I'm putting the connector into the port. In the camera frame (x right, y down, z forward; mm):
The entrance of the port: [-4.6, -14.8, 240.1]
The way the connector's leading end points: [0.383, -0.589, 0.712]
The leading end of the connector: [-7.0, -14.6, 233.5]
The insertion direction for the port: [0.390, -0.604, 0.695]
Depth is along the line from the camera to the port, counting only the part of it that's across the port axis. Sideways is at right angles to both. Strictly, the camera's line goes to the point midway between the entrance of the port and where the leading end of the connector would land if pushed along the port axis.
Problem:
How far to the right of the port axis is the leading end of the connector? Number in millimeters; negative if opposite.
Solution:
-2.3
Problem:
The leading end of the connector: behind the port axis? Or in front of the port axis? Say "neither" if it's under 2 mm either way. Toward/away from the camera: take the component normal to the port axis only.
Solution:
in front
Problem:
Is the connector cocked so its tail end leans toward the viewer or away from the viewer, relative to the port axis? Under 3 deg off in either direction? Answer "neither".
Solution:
neither
